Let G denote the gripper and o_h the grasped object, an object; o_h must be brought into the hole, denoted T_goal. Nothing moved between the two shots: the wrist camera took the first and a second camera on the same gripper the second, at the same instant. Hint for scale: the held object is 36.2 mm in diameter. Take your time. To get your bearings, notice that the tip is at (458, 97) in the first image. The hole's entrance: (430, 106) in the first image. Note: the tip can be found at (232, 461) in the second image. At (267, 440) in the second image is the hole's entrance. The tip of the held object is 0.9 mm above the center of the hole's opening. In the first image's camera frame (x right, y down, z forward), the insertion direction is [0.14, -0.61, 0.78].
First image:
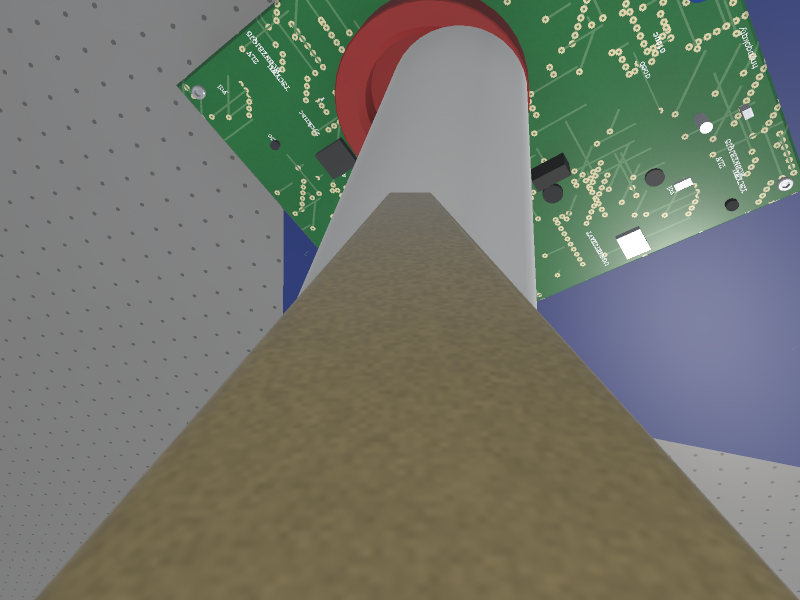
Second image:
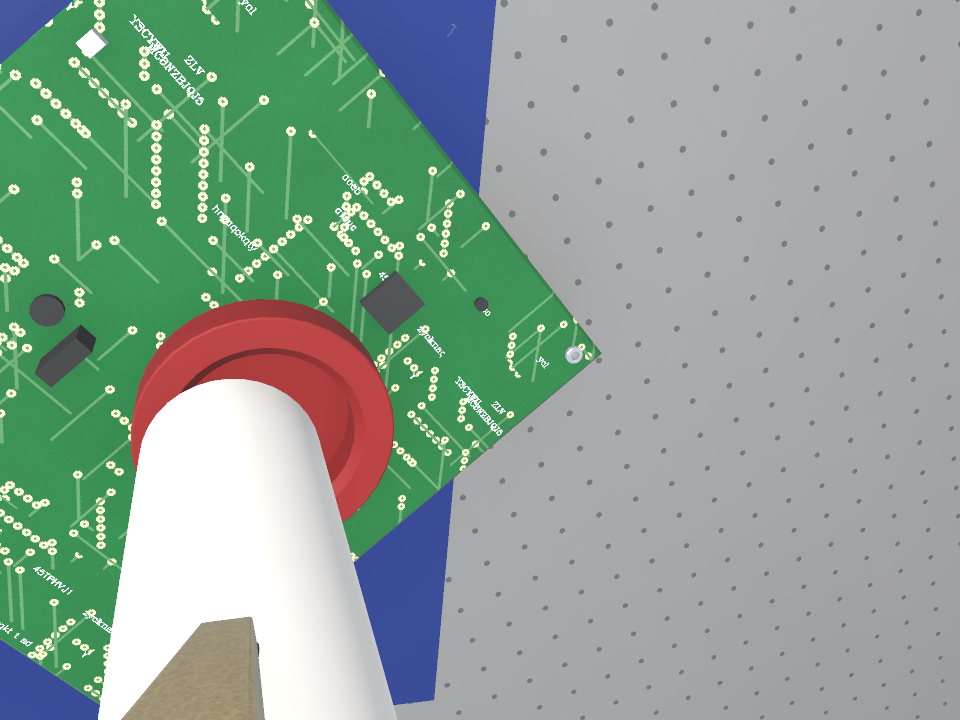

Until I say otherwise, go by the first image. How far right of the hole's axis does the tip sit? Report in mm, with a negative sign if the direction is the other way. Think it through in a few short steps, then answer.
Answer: Tip at (458, 97), hole at (430, 106)
Gap along the axis ≈ 0.9 mm
Pushed straight in, it lands at (458, 95)
Its miss has a component of 25.3 px right
Scale that way ≈ 3.7 px/mm
Offset = 25.3 / 3.7 = 6.8 mm
So: 6.8

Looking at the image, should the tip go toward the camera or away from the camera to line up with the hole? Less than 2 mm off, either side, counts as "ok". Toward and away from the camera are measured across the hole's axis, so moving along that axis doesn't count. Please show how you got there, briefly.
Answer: The first image: tip at (458, 97), hole at (430, 106)
The second image: tip at (232, 461), hole at (267, 440)
Let g be the gap along the axis, d the offset away from the first image's camera, and s the offset to the right in the first image
s ≈ 6.8 mm
In the first image it looks -4.3 mm out along the axis: 0.35 g + 0.93 d - 0.05 s = -4.3
In the second image it looks 3.2 mm out along the axis: 0.44 g - 0.88 d - 0.18 s = 3.2
Solving: g = 0.9 mm, d = -4.6 mm
So: Away

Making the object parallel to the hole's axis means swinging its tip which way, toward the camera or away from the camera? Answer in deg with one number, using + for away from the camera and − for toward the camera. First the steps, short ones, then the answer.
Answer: Tip at (458, 97)
30 mm back along its center line: (449, 147)
If it were straight, that would be at (449, 142)
The difference has a component of 5.1 px away from the camera
At about 4.15 px/mm, that's 5.1 / 4.15 = 1.2 mm
Its back end leans asin(1.2 / 30) = 2° that way, so its tip points toward the camera
So: 2
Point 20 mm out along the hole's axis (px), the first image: (421, 134)
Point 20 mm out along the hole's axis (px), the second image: (274, 486)
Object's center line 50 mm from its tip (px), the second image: (240, 594)
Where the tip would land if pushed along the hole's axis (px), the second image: (232, 459)
